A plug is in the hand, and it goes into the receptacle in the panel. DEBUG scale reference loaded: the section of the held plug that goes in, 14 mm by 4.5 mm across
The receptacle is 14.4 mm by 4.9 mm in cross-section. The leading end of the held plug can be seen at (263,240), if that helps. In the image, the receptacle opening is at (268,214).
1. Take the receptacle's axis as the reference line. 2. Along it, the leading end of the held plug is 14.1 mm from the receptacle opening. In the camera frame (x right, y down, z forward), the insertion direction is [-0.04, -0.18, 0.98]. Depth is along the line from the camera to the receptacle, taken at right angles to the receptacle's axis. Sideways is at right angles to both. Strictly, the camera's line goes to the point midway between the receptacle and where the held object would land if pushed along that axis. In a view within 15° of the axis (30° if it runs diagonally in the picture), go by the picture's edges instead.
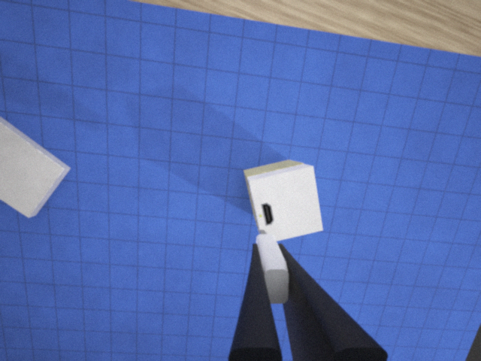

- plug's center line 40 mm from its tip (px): (276,285)
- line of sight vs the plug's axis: 25°
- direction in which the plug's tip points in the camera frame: [0.00, -0.11, 0.99]

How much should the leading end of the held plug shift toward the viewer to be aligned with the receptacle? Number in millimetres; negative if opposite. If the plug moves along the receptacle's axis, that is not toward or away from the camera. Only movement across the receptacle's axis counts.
8.6

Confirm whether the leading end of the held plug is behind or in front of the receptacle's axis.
behind

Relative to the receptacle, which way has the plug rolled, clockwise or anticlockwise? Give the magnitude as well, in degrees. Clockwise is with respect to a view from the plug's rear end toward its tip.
clockwise, 13°

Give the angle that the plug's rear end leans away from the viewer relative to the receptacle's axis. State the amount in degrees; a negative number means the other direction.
-5

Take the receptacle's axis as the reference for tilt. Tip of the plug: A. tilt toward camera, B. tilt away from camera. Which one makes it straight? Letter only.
A
